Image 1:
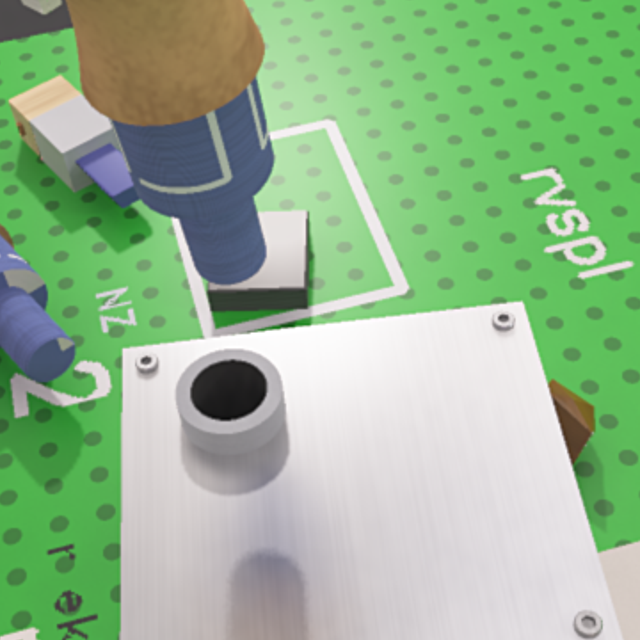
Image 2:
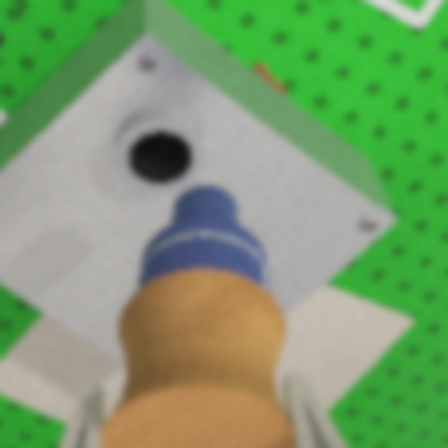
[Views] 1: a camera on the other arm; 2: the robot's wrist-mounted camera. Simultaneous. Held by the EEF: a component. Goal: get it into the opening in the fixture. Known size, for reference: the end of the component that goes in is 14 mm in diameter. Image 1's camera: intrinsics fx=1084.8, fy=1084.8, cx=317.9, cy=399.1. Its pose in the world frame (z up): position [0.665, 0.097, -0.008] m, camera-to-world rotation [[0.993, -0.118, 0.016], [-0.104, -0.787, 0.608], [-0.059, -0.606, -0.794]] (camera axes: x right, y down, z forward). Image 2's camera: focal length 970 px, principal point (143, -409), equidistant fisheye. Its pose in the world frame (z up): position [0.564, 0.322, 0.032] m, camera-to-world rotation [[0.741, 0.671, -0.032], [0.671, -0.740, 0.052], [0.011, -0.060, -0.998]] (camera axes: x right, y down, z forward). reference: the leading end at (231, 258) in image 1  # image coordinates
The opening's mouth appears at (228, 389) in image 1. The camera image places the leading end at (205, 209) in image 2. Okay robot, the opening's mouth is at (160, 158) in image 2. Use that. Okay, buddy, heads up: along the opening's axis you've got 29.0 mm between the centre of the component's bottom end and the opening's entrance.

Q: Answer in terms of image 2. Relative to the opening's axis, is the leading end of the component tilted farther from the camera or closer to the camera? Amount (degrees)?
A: Farther, 2.3 degrees
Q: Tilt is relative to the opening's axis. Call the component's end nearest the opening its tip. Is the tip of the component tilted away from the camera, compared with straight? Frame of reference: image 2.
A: Yes
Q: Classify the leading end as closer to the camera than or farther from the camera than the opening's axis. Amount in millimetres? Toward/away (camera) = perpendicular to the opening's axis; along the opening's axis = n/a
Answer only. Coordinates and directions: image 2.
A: Closer, 2.2 mm
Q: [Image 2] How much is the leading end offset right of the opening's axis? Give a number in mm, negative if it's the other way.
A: 9.0
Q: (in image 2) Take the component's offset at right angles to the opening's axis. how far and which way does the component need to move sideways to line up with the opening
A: 9.0 mm left
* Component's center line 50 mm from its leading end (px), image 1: (163, 33)
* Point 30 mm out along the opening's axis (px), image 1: (208, 288)
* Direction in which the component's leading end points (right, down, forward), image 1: [0.14, 0.57, 0.81]
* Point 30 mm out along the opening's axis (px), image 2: (164, 224)
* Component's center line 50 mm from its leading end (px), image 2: (201, 350)
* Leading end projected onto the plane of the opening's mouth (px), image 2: (196, 147)
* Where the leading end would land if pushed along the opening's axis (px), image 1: (248, 356)
